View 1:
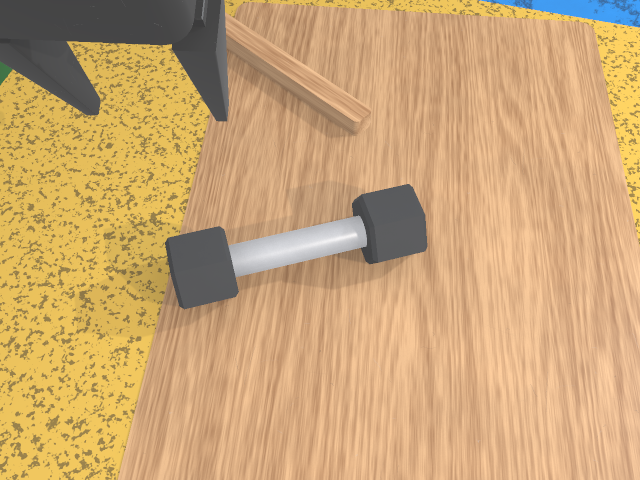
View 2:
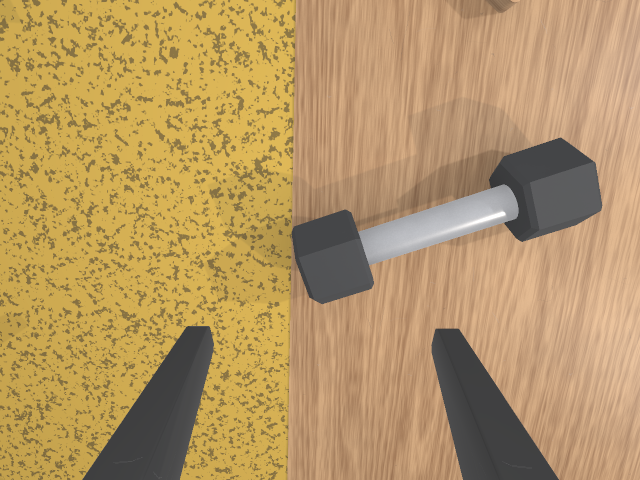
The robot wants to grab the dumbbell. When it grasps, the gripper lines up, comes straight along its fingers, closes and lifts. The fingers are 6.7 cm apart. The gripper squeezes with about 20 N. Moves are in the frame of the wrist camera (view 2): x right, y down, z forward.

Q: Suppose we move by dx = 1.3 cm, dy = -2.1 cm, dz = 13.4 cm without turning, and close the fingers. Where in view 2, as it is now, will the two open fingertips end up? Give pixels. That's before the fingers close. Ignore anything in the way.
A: (290, 252) and (391, 253)

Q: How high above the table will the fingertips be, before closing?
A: 3.2 cm

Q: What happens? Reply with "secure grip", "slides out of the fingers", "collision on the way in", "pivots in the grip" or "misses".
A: collision on the way in
